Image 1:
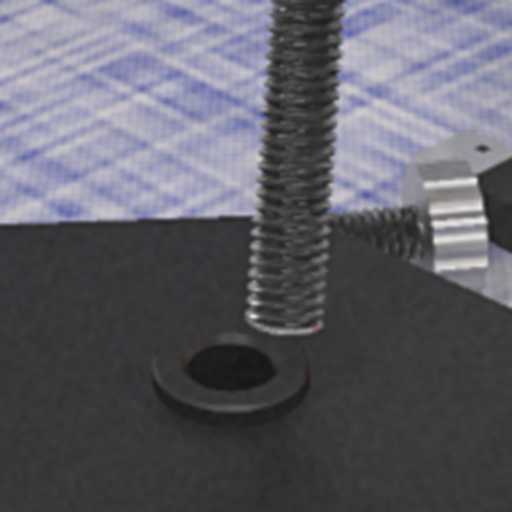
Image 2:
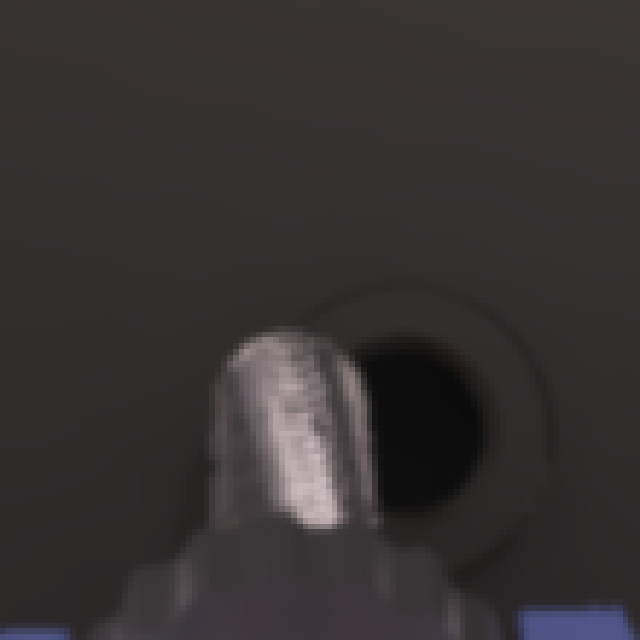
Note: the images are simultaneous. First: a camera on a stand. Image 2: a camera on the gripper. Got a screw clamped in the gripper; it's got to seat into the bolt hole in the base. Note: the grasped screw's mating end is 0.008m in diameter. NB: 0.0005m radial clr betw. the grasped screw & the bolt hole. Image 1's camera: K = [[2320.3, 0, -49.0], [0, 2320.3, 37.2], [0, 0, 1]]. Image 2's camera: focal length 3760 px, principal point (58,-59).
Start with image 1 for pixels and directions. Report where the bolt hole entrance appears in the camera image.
(230,361)
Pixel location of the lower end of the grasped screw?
(283,325)
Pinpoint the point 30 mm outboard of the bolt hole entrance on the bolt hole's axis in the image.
(227,109)
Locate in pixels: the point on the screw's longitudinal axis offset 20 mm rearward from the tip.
(298,132)
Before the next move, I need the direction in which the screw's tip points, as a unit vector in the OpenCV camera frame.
[-0.05, 0.99, 0.16]
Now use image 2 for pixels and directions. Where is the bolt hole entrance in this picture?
(403,432)
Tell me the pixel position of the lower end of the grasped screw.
(290,402)
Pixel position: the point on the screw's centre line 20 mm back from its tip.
(293,539)
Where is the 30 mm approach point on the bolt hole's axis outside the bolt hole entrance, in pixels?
(421,439)
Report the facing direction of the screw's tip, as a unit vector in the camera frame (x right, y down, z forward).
[0.05, -0.20, 0.98]
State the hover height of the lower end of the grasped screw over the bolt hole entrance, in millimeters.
7
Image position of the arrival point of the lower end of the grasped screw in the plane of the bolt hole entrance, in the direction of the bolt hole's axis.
(290,401)
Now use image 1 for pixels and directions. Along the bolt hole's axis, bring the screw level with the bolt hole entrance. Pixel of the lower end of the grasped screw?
(283,380)
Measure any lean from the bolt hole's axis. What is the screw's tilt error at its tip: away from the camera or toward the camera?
The tip is off by 18° toward the camera.
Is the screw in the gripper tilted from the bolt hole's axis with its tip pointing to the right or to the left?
Left
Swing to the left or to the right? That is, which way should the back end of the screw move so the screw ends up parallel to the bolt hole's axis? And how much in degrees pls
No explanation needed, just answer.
4° left
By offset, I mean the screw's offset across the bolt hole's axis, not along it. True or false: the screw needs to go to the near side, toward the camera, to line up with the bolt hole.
False
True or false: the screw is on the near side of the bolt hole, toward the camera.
True
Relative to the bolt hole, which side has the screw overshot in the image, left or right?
Right
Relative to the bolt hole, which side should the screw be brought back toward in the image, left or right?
Left
